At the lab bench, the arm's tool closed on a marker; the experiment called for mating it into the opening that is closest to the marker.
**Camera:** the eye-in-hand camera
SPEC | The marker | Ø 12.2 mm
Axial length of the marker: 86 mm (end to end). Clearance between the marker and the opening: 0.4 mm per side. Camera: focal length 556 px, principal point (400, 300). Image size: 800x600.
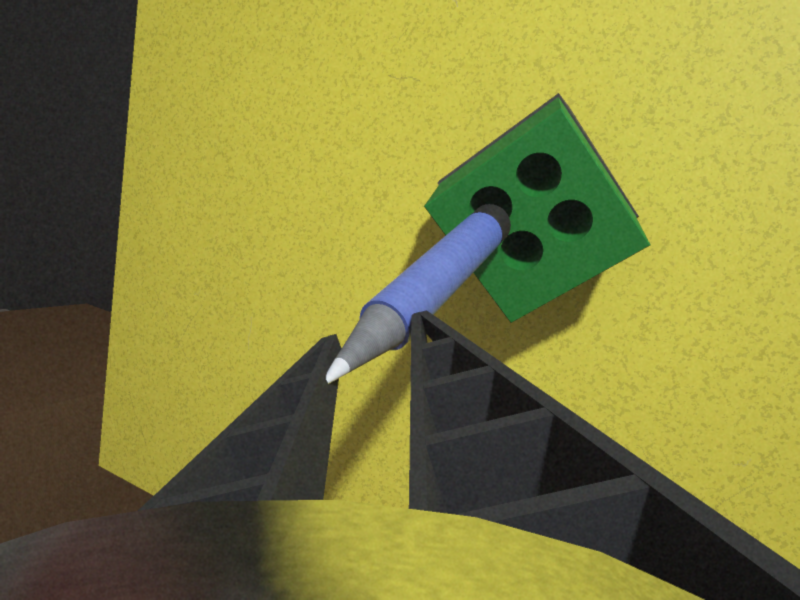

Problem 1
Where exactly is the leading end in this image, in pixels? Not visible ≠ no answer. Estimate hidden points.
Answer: (492, 222)
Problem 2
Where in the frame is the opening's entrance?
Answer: (490, 207)
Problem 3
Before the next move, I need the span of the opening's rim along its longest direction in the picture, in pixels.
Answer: 43 px
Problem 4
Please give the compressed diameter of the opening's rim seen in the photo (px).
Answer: 41 px
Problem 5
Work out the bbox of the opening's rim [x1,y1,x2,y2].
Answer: [469, 186, 512, 227]
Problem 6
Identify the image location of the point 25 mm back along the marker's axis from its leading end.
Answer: (458, 254)
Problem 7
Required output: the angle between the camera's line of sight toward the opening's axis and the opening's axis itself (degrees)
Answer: 16 degrees
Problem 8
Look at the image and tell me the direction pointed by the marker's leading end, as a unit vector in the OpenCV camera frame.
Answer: [0.48, -0.44, 0.76]
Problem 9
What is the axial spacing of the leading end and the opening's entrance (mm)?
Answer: 3.1 mm
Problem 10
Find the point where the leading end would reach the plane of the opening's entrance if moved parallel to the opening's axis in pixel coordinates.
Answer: (493, 219)
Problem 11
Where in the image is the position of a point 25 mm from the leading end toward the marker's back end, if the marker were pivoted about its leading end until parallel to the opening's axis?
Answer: (484, 250)
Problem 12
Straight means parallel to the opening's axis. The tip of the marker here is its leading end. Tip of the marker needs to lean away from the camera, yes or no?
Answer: Yes
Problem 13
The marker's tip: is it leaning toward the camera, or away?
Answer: toward
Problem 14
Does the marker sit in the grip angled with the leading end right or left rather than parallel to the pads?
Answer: right
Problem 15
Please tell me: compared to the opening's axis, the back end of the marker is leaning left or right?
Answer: left
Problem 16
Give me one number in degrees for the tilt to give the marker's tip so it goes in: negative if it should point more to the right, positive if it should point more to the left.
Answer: +15°
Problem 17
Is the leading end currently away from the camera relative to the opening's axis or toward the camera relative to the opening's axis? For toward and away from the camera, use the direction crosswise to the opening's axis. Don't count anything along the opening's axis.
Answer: away
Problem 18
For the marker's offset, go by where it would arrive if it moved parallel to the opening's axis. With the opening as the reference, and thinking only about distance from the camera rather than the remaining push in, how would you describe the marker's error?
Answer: Further from the camera than the target
